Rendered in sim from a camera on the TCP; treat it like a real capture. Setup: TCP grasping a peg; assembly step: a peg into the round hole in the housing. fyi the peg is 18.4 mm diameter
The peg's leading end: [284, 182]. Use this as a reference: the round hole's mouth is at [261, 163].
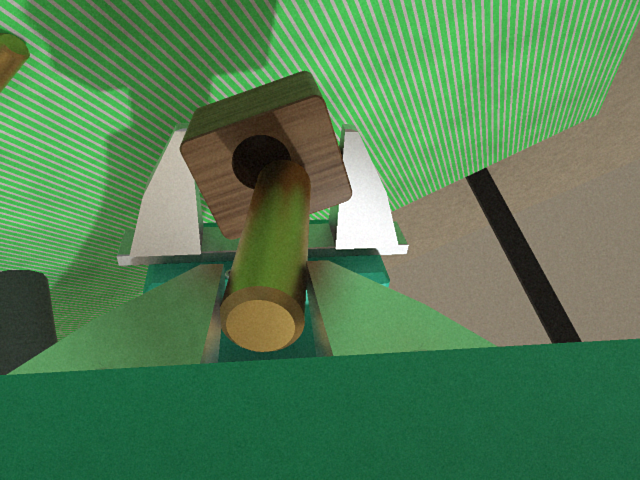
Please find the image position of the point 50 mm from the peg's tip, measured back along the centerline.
[270, 265]
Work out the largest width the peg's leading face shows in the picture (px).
42 px
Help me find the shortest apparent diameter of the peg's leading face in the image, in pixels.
38 px
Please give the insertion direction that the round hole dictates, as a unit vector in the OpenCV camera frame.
[-0.12, -0.52, 0.85]
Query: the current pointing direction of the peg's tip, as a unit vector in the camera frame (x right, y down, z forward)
[0.00, -0.52, 0.85]
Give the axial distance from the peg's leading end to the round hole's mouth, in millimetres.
1 mm
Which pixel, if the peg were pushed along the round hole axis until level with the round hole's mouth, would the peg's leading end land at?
[284, 181]
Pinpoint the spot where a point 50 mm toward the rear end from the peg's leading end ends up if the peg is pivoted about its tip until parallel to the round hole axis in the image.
[294, 265]
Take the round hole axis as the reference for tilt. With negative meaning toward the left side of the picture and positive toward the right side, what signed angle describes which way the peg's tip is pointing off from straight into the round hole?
+6.8°
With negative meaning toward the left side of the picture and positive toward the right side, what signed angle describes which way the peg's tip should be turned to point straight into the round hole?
-6.8°
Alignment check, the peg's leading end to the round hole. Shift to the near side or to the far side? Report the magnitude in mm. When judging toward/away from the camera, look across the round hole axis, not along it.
near side, 7 mm
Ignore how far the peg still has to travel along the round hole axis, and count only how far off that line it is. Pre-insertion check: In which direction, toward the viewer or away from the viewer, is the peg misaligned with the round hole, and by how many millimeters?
Away from the viewer, 7 mm
